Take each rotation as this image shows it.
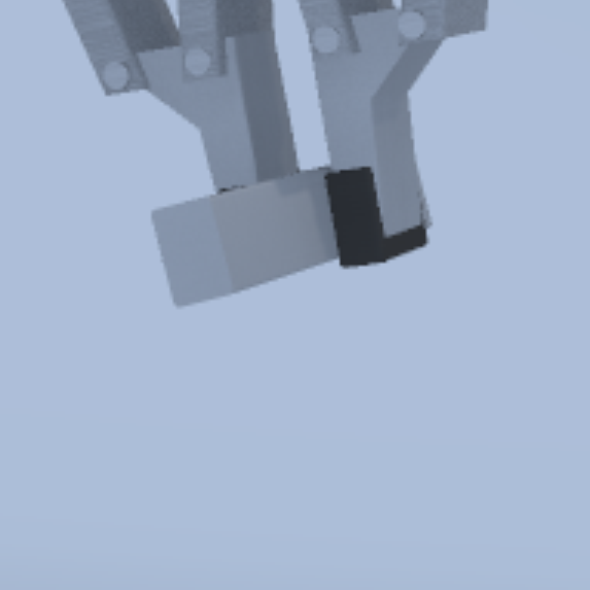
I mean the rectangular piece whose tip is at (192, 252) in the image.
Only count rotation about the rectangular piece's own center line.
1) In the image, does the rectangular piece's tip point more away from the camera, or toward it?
Toward
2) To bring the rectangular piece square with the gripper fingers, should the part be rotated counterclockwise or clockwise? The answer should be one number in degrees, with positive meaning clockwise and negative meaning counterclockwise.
5
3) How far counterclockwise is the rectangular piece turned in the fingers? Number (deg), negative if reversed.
5
